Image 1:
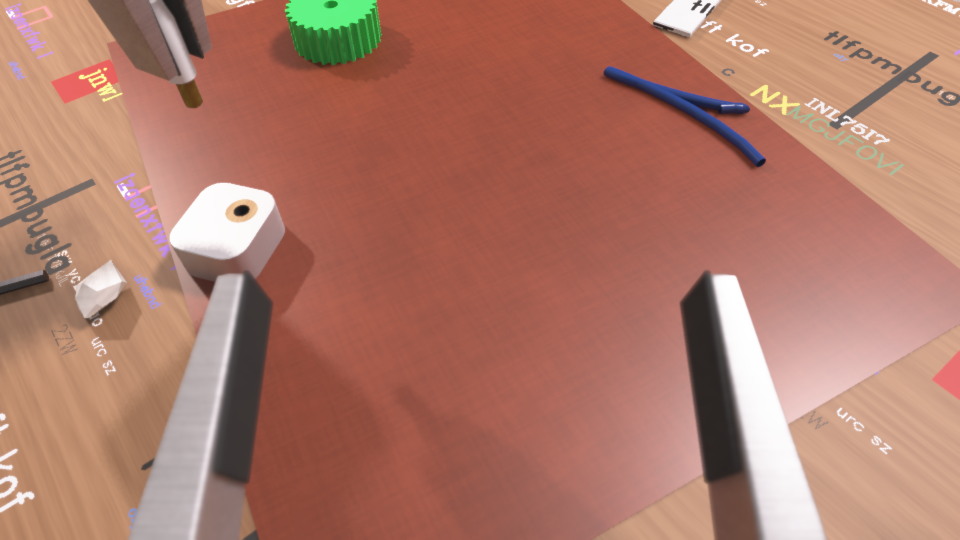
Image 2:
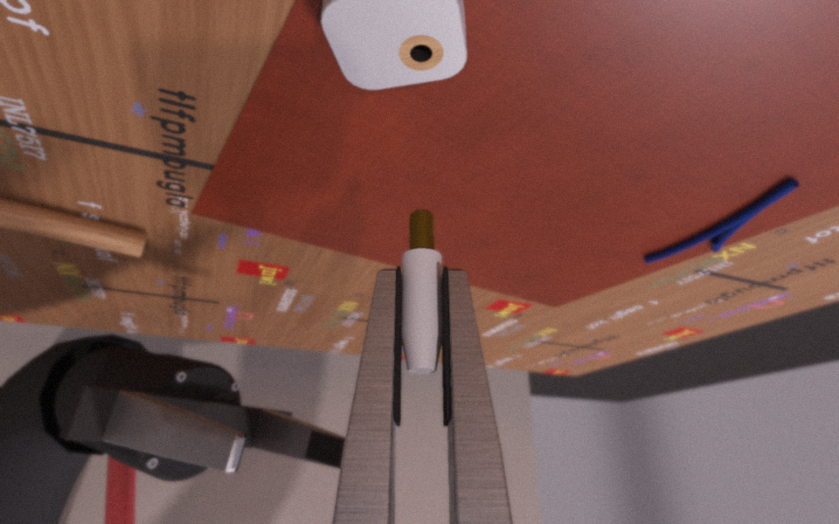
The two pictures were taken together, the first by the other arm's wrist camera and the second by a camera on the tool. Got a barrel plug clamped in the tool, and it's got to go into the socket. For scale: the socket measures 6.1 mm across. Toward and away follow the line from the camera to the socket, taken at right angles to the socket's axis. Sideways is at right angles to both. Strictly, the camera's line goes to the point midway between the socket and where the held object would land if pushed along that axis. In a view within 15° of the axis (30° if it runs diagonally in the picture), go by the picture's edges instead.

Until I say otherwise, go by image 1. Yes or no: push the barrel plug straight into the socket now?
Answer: Yes. It's lined up and straight, so slide it straight in.
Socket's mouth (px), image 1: x=241, y=210
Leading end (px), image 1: x=194, y=104
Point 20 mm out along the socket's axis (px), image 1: x=224, y=171
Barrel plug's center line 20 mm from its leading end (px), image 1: x=170, y=49
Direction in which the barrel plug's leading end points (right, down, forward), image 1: [0.02, 0.62, 0.79]
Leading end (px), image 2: x=421, y=213
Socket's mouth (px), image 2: x=421, y=53
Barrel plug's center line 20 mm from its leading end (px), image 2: x=421, y=295
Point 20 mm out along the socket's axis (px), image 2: x=421, y=112
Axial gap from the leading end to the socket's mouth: 49 mm
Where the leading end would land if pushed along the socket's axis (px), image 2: x=420, y=53
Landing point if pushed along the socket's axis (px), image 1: x=241, y=210
